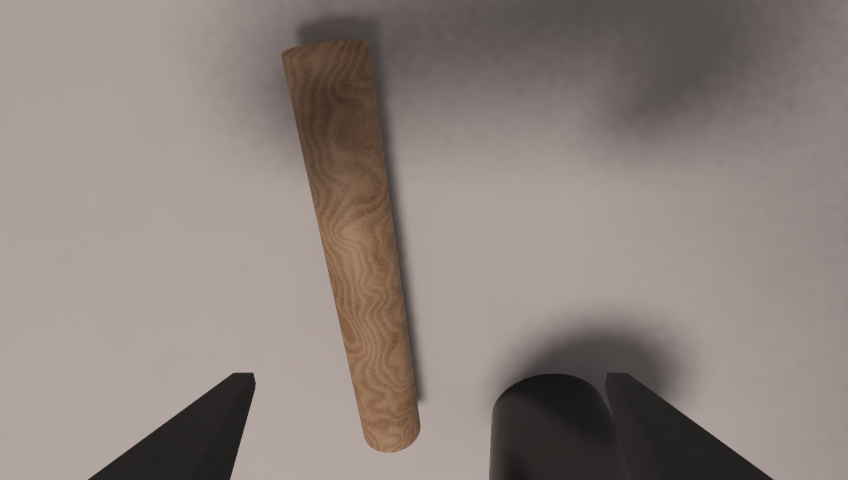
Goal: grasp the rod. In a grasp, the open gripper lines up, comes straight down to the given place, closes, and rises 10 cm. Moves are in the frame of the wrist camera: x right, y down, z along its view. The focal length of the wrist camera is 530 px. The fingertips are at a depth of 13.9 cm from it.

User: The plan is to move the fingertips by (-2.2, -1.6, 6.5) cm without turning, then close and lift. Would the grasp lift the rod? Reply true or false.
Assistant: false
